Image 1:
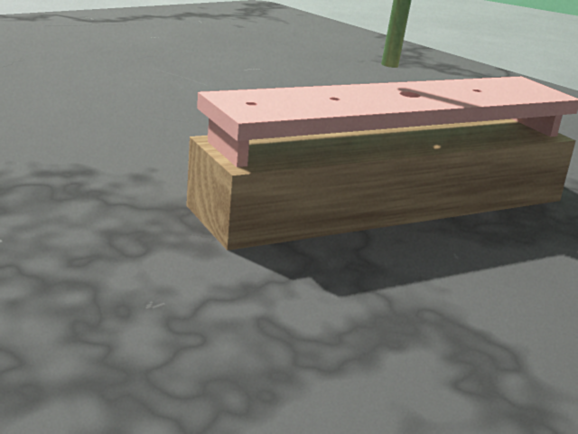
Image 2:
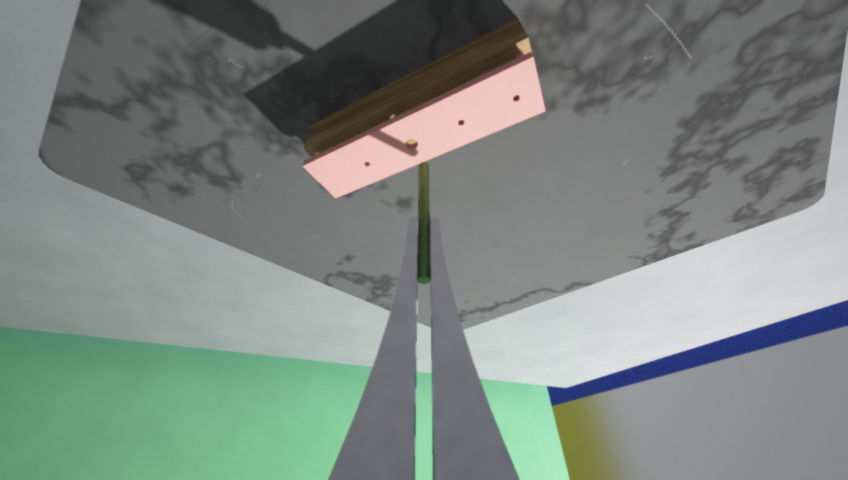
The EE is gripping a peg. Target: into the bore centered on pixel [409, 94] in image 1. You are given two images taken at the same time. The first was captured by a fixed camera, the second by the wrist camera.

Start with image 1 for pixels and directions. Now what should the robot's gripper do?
Swing the peg's tail end 2° to the left, pivoting on its tip. Move the peg 7.1 mm to the right and 7.0 mm toward the viewer. Then slide it straight in.
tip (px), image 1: [389, 65]
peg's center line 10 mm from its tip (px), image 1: [396, 31]
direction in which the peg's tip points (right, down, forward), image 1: [-0.14, 0.90, 0.42]
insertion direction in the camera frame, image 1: [-0.10, 0.90, 0.42]
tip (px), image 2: [423, 166]
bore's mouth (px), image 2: [411, 144]
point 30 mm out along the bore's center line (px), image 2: [413, 188]
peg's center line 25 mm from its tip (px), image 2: [423, 203]
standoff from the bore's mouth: 6.0 mm
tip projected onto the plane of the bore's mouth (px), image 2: [423, 157]
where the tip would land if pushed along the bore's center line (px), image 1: [386, 85]

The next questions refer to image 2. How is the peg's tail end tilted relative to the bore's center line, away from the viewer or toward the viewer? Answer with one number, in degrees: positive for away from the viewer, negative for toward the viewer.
0
